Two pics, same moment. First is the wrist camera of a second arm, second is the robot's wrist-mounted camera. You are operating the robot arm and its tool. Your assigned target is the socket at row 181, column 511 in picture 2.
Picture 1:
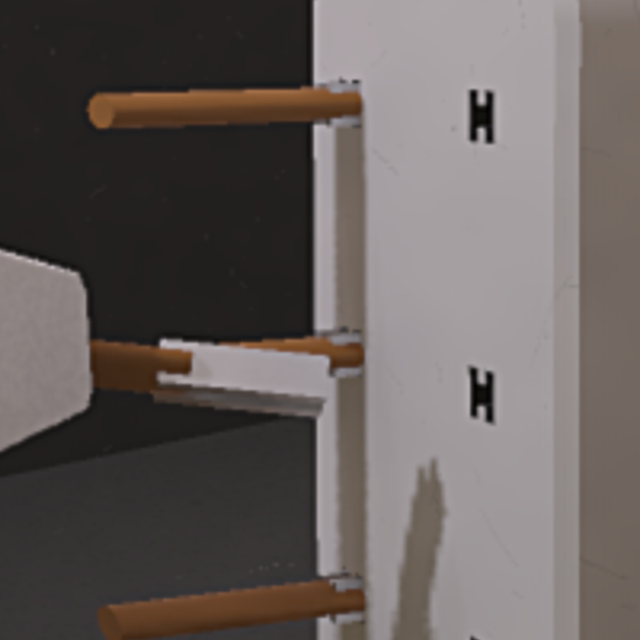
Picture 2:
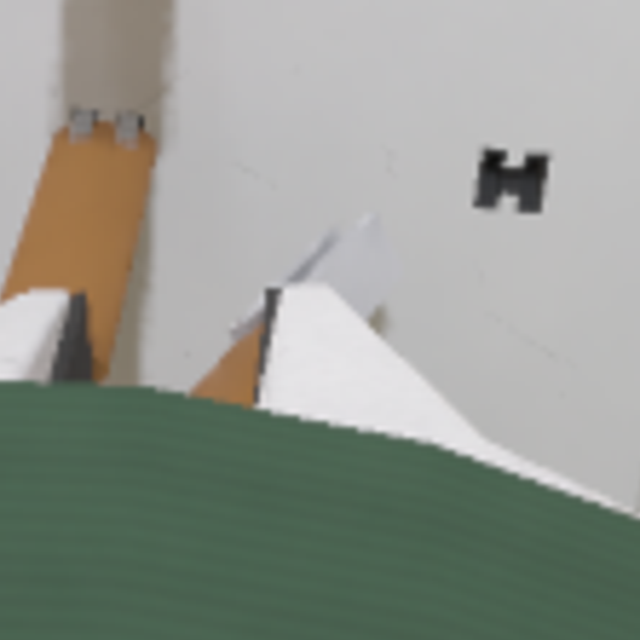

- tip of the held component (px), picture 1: (324, 387)
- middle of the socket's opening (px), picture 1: (482, 395)
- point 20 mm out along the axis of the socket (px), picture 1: (287, 412)
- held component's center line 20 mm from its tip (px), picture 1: (118, 366)
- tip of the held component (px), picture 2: (362, 252)
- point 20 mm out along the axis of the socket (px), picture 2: (526, 338)
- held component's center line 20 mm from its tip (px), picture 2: (253, 378)
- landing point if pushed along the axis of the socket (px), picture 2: (365, 167)
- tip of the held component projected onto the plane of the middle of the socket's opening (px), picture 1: (430, 378)

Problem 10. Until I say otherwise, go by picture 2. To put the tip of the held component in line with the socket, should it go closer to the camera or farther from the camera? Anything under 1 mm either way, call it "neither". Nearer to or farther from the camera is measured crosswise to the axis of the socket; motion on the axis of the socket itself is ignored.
farther

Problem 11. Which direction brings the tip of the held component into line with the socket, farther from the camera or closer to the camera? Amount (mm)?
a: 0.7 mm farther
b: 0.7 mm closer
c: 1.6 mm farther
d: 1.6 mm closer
c

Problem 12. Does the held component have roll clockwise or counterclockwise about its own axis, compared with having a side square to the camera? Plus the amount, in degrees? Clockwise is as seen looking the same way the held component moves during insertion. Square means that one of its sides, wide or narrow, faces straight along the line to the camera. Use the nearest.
clockwise, 26 degrees

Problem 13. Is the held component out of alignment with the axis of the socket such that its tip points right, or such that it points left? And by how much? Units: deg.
right, 17 degrees

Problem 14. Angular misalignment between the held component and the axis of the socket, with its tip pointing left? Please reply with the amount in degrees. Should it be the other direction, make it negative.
-17

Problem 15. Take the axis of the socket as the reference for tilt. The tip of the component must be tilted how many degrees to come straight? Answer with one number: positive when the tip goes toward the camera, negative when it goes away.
+10°

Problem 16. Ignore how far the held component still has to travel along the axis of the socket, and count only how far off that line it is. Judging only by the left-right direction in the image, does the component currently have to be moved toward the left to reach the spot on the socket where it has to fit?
No

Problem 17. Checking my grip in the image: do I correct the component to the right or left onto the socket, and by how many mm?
Right, 10.4 mm

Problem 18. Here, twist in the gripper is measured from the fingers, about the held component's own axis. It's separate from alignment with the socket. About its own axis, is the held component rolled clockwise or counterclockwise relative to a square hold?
counterclockwise

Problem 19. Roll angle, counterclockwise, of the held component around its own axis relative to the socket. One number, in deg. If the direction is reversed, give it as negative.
34

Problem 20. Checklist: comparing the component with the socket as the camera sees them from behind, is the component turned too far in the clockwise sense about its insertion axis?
No

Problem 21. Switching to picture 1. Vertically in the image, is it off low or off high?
High

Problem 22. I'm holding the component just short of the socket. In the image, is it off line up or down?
up
